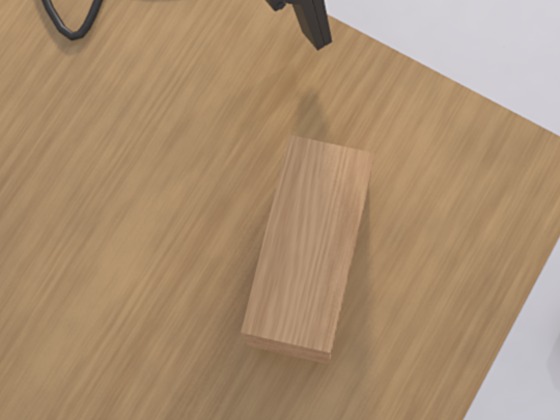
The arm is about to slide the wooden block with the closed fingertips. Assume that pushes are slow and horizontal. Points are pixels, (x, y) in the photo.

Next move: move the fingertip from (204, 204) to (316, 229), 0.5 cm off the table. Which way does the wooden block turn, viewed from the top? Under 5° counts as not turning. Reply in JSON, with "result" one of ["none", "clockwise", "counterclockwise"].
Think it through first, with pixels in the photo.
In the photo, it goes mostly right.
The center of mass is at (309, 252). Projected to the push's height, it's at (309, 262).
The push's line passes above the center of mass.
Pushing right, above the center of mass, turns it clockwise.
Answer: {"result": "clockwise"}
